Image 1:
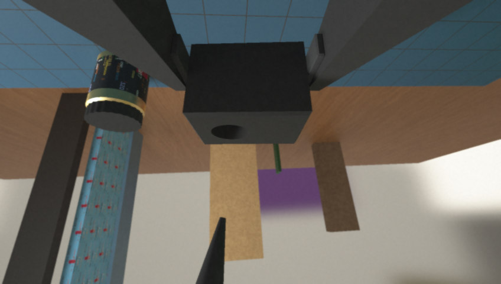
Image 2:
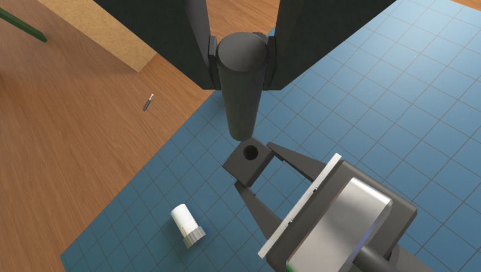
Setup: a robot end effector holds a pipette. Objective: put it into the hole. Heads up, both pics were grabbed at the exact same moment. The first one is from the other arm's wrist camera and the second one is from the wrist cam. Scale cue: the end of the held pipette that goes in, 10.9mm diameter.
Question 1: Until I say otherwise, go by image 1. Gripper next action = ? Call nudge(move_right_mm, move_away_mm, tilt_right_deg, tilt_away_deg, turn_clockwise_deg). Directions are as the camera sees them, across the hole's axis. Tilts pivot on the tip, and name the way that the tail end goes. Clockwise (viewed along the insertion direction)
nudge(1.5, -5.0, 9, 9, 0)
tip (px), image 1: (222, 217)
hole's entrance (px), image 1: (230, 132)
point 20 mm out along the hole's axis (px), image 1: (228, 186)
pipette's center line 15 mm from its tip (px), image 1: (212, 268)
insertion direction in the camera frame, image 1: [0.00, -0.93, 0.37]
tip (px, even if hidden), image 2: (241, 139)
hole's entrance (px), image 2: (250, 152)
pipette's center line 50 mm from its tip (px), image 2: (241, 117)
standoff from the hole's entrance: 30.0 mm
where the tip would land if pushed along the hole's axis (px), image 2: (248, 147)
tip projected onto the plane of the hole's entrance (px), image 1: (226, 137)
